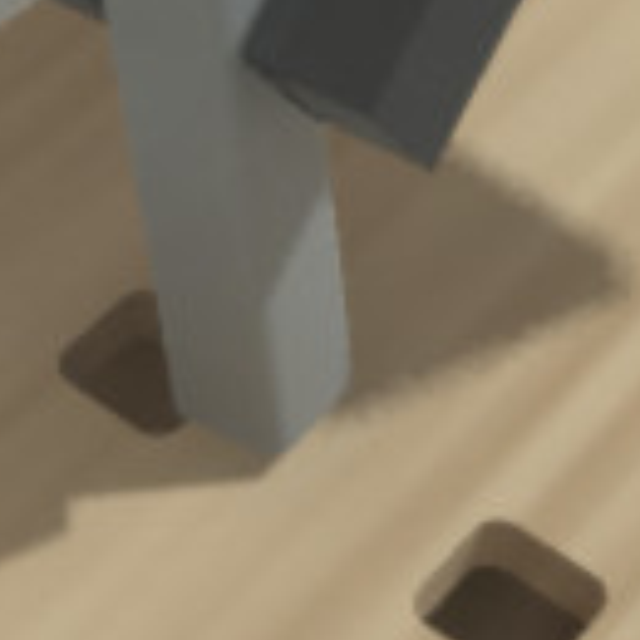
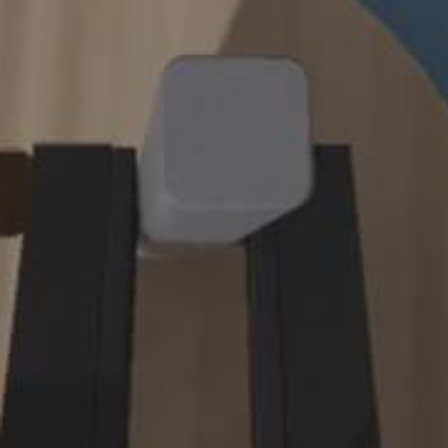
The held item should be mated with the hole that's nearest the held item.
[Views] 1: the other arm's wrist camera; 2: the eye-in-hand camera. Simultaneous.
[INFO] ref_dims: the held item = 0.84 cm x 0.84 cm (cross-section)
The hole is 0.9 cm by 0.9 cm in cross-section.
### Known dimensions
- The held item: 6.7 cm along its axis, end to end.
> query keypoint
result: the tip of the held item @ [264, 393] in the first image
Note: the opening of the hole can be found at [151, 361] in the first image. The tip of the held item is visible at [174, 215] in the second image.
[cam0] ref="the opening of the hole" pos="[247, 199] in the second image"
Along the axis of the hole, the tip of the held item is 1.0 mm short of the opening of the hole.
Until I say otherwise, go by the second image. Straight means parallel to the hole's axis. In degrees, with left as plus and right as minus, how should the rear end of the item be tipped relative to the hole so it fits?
+11°

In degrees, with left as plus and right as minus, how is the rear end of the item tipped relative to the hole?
-11°

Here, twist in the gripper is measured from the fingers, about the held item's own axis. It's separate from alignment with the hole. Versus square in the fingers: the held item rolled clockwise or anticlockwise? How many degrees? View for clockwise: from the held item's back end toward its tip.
0°

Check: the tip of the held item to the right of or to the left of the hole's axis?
left

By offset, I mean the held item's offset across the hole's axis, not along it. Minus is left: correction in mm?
7.2 mm
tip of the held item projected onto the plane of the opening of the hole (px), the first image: [263, 404]
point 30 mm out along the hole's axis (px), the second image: [214, 170]
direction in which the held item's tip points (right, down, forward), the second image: [-0.10, 0.27, 0.96]

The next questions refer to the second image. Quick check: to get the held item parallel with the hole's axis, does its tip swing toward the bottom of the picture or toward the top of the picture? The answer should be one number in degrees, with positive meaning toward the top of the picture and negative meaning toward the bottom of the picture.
0

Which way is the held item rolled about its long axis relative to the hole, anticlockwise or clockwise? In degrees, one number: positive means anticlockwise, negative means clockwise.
+2

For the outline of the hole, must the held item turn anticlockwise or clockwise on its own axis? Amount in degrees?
clockwise, 2°
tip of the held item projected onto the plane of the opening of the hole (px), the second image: [175, 215]
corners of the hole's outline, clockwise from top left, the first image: [45, 367], [142, 279], [257, 354], [161, 446]
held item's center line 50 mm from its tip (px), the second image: [212, 162]

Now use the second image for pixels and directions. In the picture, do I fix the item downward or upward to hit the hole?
Fix it upward in the picture.

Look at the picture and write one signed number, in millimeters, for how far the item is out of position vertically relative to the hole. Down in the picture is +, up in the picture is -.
+1.6 mm
